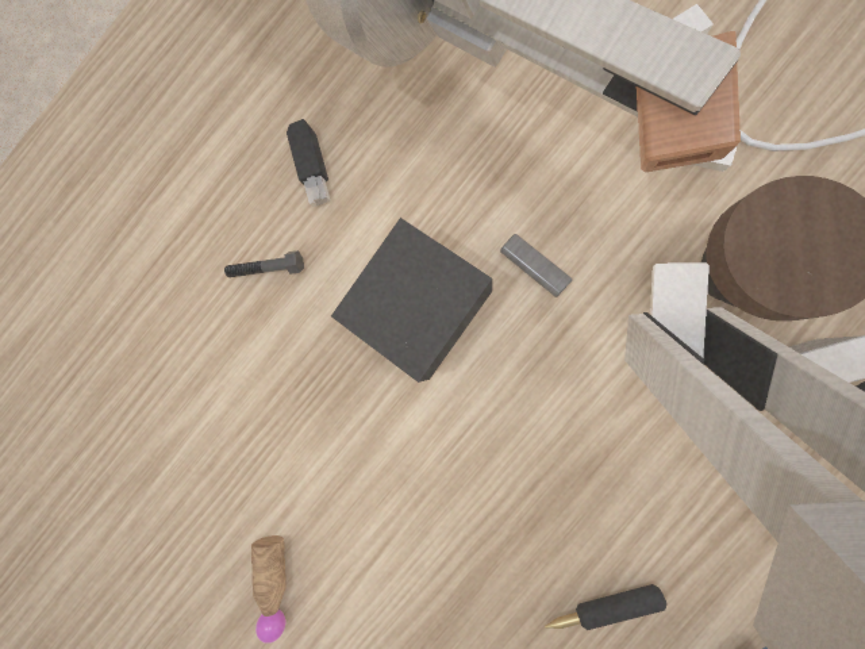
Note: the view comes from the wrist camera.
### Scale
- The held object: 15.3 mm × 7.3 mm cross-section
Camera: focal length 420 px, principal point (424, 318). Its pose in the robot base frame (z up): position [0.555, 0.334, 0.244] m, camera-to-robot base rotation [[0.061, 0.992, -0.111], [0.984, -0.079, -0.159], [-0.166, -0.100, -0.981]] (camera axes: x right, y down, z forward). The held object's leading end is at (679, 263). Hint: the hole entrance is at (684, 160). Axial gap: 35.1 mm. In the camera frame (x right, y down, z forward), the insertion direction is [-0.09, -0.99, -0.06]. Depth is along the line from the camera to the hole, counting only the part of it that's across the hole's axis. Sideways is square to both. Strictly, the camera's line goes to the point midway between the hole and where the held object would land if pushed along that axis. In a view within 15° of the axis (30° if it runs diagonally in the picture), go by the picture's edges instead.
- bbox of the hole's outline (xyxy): [655, 151, 715, 168]
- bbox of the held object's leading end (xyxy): [655, 263, 706, 264]
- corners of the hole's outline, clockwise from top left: (658, 162), (715, 151), (709, 158), (655, 168)
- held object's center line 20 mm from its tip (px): (676, 323)
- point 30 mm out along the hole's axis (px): (688, 248)
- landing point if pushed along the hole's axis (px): (673, 157)

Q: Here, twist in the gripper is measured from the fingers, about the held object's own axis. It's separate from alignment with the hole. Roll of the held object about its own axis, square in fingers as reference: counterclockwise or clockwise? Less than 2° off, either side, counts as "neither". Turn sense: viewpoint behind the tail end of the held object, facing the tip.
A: counterclockwise

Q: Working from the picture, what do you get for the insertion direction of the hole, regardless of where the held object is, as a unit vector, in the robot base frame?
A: [-0.99, 0.00, 0.17]

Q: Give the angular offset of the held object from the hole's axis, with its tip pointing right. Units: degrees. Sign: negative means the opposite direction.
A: 5.6

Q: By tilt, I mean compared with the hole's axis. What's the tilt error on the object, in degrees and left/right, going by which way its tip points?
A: 5.6° right

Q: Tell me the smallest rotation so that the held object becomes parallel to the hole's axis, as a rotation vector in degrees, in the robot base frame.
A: [1, 1, 6]

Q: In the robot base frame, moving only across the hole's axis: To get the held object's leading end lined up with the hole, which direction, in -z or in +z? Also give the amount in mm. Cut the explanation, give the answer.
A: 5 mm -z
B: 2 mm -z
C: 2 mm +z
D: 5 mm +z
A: A

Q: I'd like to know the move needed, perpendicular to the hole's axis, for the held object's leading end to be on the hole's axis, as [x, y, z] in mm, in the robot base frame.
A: [-0.9, 5.3, -5.2]

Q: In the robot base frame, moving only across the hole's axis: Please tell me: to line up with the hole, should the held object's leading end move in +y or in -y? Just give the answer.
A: +y

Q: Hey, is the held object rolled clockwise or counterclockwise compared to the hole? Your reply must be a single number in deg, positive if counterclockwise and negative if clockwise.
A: 0.4

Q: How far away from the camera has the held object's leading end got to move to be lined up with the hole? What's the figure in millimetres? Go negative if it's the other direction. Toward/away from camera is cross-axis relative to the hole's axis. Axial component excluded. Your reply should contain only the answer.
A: 7

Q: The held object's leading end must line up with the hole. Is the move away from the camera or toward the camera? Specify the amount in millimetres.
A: away, 7 mm
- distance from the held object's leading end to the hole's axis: 7 mm
